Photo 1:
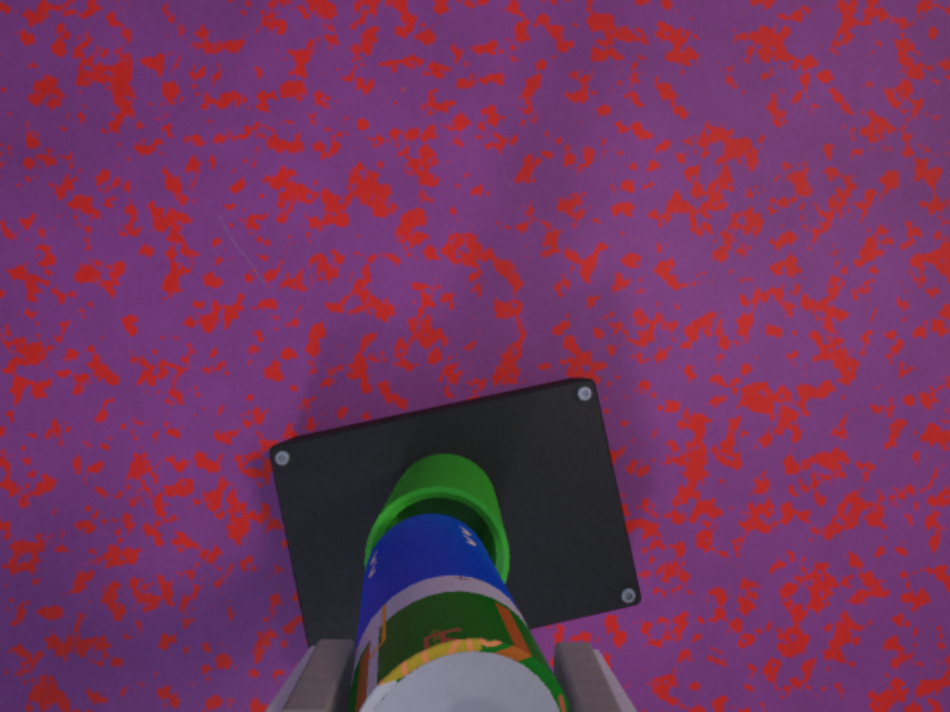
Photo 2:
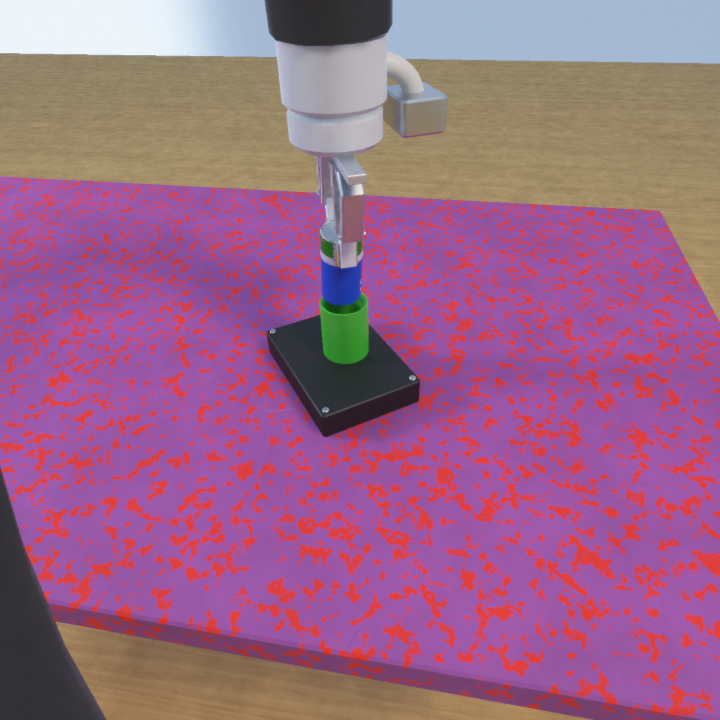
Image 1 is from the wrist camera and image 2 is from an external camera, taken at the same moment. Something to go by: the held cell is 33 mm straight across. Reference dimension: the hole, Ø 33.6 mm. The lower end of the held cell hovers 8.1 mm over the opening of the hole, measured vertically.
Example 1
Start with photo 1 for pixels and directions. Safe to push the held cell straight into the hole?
No. Swing the held cell's back end 9° left and 2° farther from the camera, pivoting on its tip. Move the held cell 1.8 mm right and 1.5 mm closer to the camera. Then slide it straight in.
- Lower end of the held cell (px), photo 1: (428, 576)
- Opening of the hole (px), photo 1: (437, 559)
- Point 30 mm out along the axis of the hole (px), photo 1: (430, 614)
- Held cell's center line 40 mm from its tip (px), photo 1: (446, 669)
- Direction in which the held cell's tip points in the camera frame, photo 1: [-0.18, 0.04, 0.98]
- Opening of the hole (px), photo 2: (343, 301)
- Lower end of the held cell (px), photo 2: (341, 292)
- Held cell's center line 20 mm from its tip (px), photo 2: (341, 273)
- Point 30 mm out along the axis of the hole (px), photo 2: (342, 270)
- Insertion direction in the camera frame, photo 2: [0.02, 0.77, 0.64]
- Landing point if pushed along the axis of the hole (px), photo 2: (341, 300)
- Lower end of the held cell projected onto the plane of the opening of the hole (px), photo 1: (430, 563)
